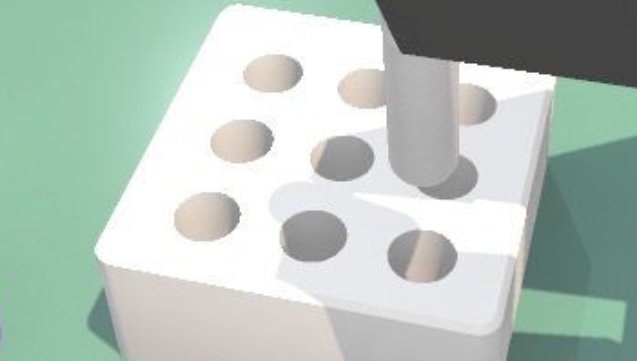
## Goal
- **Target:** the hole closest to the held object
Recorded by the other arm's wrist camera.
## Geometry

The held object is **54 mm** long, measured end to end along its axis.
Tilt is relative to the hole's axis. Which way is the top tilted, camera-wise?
Toward the camera.

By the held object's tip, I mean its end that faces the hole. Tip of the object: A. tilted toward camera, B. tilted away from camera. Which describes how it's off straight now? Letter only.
B
